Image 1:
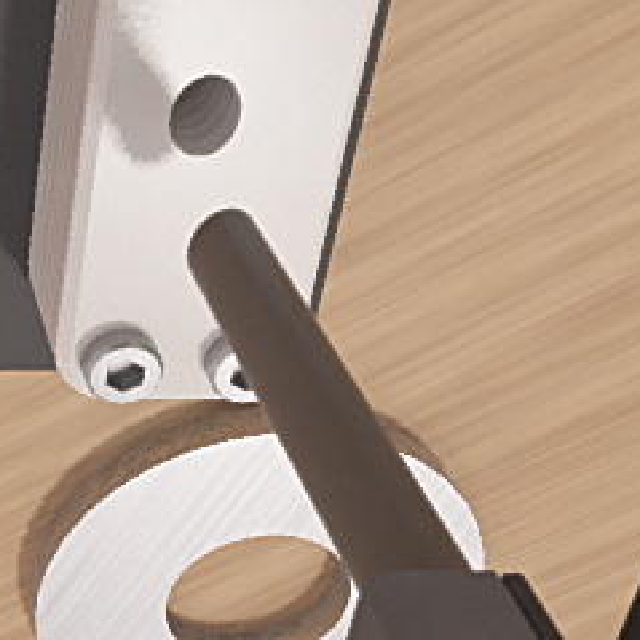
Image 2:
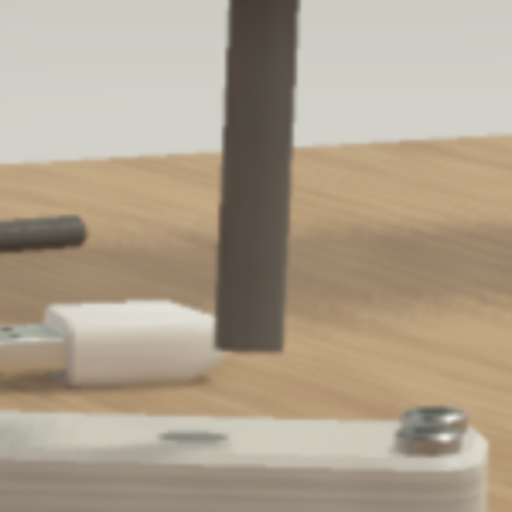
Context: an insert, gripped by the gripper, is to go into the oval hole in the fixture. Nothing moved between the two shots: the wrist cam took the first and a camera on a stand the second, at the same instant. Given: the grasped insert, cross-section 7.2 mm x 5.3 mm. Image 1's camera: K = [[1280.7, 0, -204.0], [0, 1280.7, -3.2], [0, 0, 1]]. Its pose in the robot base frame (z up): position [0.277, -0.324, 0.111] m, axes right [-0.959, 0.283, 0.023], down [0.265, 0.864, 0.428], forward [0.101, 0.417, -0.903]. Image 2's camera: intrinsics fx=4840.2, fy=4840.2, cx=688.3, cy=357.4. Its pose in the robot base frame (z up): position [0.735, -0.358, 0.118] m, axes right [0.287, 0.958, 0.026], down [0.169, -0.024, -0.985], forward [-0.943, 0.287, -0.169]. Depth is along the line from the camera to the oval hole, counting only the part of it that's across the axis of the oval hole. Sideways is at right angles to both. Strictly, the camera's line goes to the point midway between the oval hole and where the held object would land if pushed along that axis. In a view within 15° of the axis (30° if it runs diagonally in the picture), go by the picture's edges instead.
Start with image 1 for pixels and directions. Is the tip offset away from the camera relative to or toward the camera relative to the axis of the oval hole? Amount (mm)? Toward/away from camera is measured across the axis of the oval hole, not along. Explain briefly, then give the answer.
Image 1: tip at (222, 247), oval hole at (205, 116)
Image 2: tip at (248, 350), oval hole at (192, 436)
Let g be the gap along the axis, d the offset away from image 1's camera, and s the offset to the right in image 1
s ≈ -3.7 mm
In image 1 it looks 8.8 mm out along the axis: 0.58 g + 0.81 d + 0.02 s = 8.8
In image 2 it looks 8.8 mm out along the axis: 0.98 g + 0.08 d + 0.17 s = 8.8
Solving: g = 9.3 mm, d = 4.3 mm
=> away, 4.3 mm
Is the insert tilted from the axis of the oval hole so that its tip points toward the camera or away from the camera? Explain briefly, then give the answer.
Tip at (222, 247)
20 mm back along its center line: (344, 459)
If it were straight, that would be at (331, 452)
The difference has a component of 11.9 px away from the camera
At about 12.29 px/mm, that's 11.9 / 12.29 = 1.0 mm
Its rear end leans asin(1.0 / 20) = 3° that way, so its tip points toward the camera
=> toward
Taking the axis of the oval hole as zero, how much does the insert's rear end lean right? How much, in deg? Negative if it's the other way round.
1
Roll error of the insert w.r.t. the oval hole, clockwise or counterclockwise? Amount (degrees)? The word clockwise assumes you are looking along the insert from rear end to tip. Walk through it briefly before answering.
Across its tip, its midline runs from (187, 248) to (257, 246)
Matched to the oval hole, that would run from (187, 248) to (257, 246)
So it's rolled about 0°
=> 0 degrees
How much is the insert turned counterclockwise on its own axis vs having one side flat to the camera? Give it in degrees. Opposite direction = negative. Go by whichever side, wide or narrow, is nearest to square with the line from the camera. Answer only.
-32
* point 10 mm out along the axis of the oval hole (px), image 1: (249, 188)
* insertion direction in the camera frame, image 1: [-0.02, -0.43, 0.90]
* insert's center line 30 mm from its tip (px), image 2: (261, 53)
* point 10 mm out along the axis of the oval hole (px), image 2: (193, 339)
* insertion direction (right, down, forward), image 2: [-0.03, 0.99, 0.17]
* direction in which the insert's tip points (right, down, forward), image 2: [-0.06, 0.99, 0.13]
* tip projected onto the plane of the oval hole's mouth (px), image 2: (247, 439)
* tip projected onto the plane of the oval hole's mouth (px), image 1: (185, 177)
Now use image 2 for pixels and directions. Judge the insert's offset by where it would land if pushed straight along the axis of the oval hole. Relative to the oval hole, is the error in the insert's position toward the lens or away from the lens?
Toward the lens
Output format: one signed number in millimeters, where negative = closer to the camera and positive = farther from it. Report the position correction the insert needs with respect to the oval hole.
1.3
